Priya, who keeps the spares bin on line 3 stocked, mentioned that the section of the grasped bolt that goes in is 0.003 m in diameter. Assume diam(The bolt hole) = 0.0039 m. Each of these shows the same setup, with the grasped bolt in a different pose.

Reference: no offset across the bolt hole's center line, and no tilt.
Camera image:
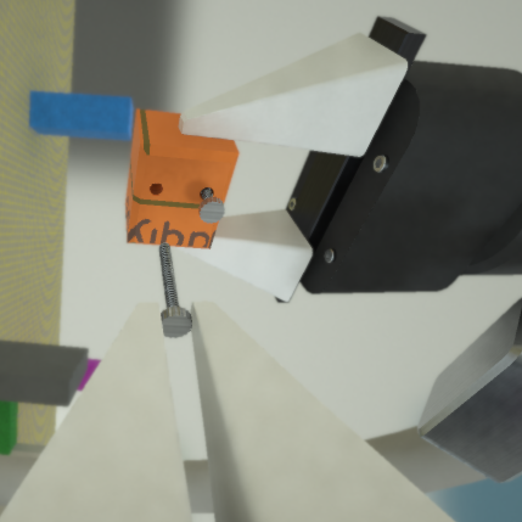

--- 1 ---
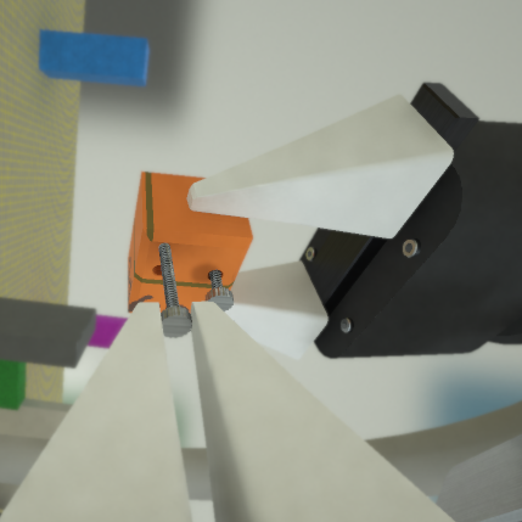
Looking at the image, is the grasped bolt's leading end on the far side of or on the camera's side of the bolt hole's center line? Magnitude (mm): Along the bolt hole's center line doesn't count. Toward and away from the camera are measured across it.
Camera's side, 9 mm

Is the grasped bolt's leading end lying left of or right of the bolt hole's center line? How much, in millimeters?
Right, 2 mm

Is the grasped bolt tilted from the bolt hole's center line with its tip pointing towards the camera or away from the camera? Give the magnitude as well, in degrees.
Away, 6°

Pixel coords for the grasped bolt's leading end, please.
[164, 247]

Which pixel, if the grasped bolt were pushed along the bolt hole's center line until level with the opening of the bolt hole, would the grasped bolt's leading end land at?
[164, 245]

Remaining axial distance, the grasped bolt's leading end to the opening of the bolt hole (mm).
0 mm

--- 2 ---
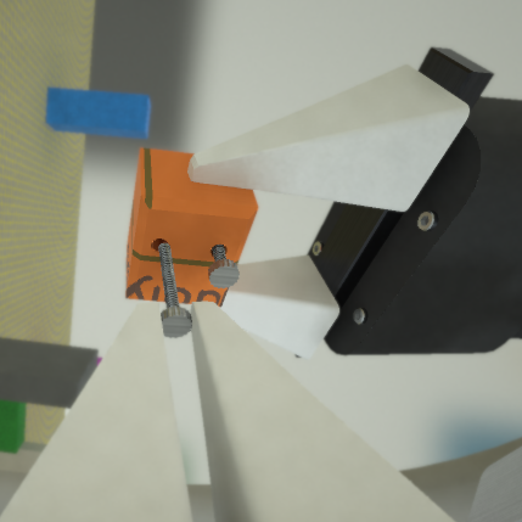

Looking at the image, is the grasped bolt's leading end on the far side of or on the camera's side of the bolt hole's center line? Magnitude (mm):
0 mm

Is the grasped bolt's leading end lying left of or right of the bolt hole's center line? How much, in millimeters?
Right, 1 mm

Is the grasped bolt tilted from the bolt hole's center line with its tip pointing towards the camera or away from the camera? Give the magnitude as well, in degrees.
0°

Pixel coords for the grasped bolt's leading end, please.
[164, 247]

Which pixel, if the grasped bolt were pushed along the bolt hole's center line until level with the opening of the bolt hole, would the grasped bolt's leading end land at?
[164, 246]

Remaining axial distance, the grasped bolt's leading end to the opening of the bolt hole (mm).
0 mm

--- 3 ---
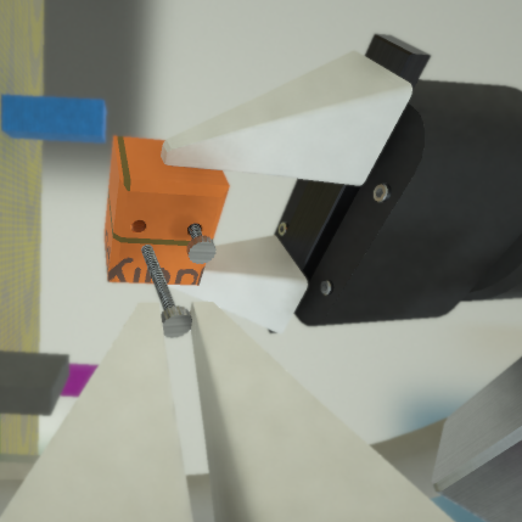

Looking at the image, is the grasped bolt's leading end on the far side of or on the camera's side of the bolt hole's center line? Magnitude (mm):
Far side, 1 mm

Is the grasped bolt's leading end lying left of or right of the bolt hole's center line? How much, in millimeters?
Right, 1 mm

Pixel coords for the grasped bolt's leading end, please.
[146, 248]

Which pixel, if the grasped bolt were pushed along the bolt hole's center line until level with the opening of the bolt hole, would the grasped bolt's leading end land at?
[142, 228]

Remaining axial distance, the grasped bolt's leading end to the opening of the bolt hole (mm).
9 mm

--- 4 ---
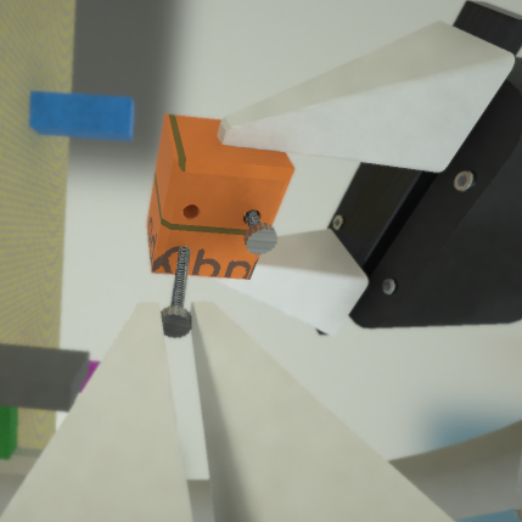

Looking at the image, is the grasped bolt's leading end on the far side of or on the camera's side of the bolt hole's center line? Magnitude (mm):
Far side, 9 mm

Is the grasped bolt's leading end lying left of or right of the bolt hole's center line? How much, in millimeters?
Left, 3 mm

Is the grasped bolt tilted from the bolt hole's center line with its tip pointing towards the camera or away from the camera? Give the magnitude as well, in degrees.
Away, 5°

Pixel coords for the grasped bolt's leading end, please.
[184, 250]

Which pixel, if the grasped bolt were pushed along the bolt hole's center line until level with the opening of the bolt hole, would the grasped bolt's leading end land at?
[183, 244]

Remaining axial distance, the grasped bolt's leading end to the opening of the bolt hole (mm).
3 mm
